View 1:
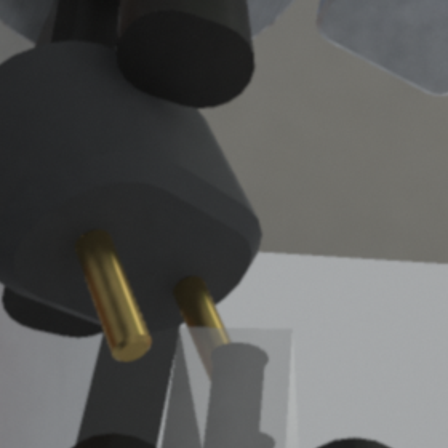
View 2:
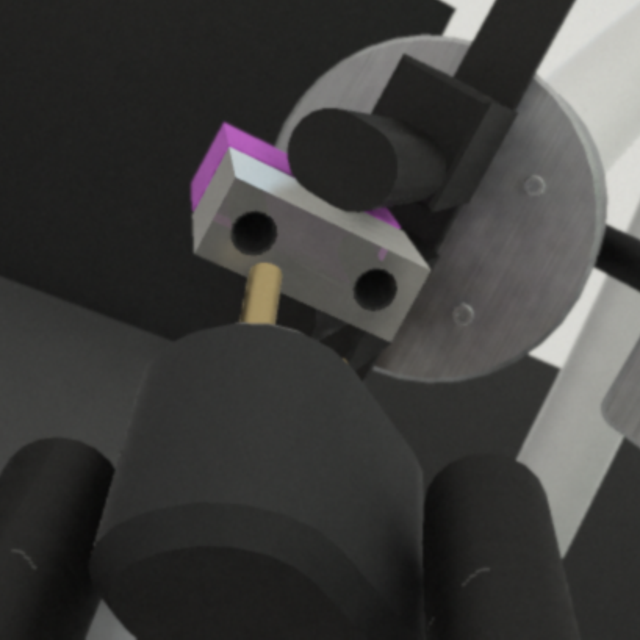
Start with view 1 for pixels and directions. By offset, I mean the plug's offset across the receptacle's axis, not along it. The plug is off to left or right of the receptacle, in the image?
Left
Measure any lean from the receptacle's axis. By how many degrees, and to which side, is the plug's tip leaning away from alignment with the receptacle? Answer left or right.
26.7 degrees, right
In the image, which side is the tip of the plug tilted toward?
Right
